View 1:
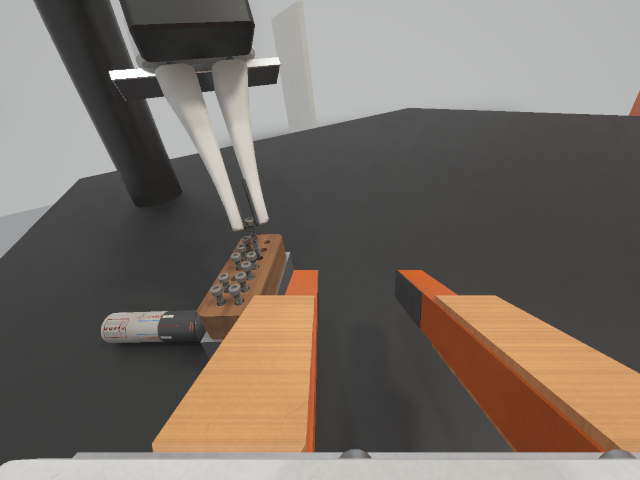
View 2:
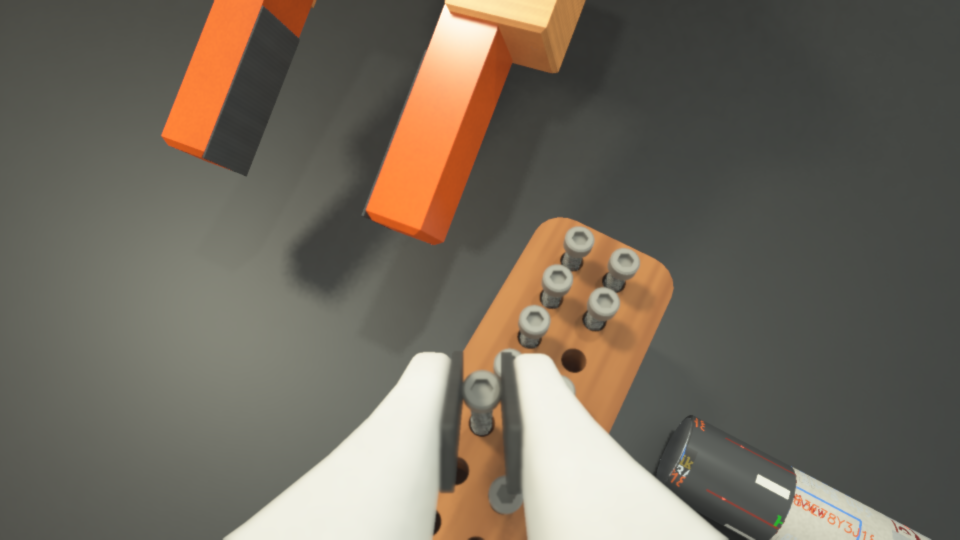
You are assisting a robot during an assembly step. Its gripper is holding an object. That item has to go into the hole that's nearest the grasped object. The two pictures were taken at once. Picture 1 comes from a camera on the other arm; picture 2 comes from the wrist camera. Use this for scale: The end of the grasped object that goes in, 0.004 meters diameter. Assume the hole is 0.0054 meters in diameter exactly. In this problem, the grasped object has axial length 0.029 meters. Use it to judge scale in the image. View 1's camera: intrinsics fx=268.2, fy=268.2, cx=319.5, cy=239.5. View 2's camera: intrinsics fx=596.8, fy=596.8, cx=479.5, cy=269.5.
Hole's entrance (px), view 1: [259, 258]
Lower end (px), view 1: [258, 256]
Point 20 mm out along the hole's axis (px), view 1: [252, 233]
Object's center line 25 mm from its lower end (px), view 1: [250, 224]
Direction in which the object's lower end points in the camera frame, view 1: [0.10, 0.85, 0.51]
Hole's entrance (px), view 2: [481, 423]
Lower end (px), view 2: [481, 425]
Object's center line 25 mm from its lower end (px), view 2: [481, 394]
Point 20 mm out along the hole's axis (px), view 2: [484, 399]
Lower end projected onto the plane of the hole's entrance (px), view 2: [481, 426]
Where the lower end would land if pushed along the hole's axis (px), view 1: [259, 257]
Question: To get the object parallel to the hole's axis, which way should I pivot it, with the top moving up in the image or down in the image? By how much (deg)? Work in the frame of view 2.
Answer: 0°
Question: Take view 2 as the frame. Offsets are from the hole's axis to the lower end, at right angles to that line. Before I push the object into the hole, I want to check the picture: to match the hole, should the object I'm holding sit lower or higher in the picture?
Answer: higher
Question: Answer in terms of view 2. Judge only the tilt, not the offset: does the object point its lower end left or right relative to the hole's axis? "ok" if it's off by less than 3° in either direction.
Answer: ok
